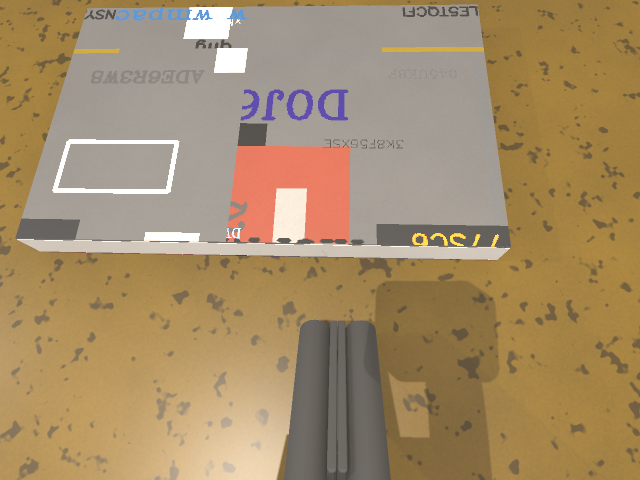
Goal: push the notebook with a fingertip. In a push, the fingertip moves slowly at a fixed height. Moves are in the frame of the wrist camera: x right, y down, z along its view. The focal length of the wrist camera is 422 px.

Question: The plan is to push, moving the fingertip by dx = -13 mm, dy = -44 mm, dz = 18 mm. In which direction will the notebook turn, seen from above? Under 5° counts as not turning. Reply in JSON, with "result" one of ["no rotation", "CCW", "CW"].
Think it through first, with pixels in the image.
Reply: The push goes from [337, 341] to [294, 187].
In the image, it goes mostly up.
The center of mass is at [271, 121].
The push's line passes through the center of mass.
Pushing up, through the center of mass, slides it with almost no turn.
Answer: {"result": "no rotation"}
